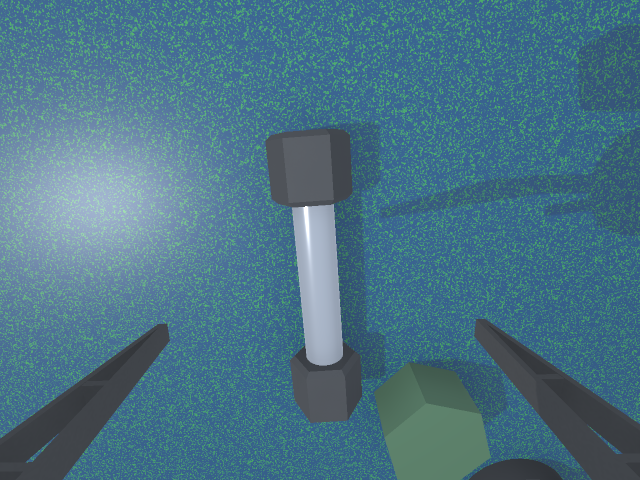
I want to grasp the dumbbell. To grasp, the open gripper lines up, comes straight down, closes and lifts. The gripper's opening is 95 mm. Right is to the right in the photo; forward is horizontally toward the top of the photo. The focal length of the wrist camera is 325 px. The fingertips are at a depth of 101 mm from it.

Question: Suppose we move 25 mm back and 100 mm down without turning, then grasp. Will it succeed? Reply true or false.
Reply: true

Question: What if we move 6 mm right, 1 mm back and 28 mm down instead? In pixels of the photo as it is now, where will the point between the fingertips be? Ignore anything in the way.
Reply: (337, 295)

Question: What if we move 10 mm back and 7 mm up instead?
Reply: (321, 373)

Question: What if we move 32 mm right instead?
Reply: (425, 329)

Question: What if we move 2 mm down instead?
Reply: (320, 327)
